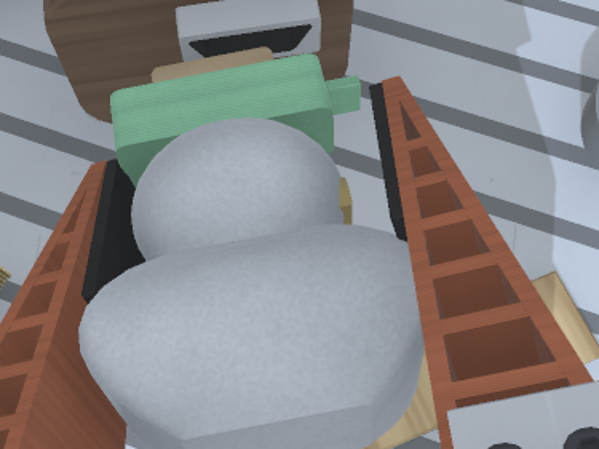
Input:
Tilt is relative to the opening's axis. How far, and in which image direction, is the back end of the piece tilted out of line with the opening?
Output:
2° to the right
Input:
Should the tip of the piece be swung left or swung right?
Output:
It should be swung right.
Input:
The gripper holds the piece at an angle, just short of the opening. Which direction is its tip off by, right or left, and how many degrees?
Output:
Left, 2 degrees
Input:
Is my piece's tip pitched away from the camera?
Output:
Yes.
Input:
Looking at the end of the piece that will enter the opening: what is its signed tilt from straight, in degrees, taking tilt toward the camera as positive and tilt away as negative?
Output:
-8°
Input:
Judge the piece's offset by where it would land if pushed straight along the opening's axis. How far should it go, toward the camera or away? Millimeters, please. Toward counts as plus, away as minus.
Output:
+3 mm
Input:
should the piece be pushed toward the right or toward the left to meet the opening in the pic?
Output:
toward the right
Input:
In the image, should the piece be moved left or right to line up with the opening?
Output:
Right
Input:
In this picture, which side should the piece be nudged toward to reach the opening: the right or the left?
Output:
It should be nudged toward the right.
